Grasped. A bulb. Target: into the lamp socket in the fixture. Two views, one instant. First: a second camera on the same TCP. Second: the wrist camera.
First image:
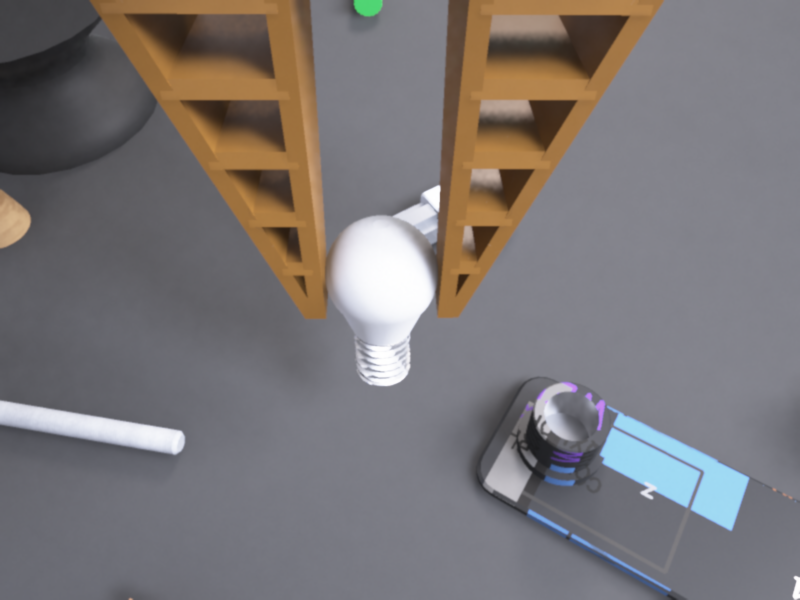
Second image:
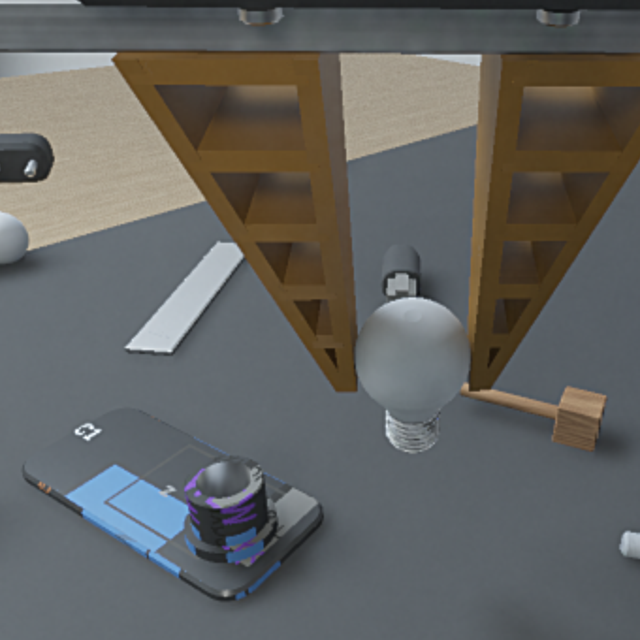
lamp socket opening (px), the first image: [572, 415]
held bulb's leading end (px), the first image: [382, 368]
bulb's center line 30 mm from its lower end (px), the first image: [381, 254]
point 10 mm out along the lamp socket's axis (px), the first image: [580, 396]
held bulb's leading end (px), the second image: [413, 432]
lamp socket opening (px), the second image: [224, 479]
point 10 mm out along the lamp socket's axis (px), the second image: [219, 446]
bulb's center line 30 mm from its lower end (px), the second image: [412, 341]
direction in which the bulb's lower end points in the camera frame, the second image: [-0.02, 0.63, 0.77]
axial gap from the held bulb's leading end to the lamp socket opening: 18.4 mm
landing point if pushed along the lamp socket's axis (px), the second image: [411, 493]
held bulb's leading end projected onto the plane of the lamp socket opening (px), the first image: [385, 406]
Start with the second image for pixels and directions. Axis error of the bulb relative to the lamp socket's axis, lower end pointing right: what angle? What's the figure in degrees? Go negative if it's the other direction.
5
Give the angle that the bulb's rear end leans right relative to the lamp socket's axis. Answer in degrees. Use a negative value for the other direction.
-5
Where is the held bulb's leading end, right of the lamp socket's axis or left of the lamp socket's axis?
right
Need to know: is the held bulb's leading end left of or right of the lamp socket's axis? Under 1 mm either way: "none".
right
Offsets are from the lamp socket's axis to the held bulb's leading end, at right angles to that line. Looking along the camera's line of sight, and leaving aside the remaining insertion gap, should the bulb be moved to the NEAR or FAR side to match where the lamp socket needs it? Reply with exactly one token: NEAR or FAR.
FAR
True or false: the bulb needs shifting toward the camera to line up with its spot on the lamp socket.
False
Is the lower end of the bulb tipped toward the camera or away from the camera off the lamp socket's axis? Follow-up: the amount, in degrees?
away, 17 deg
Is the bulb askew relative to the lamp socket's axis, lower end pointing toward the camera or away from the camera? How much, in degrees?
away, 17 deg
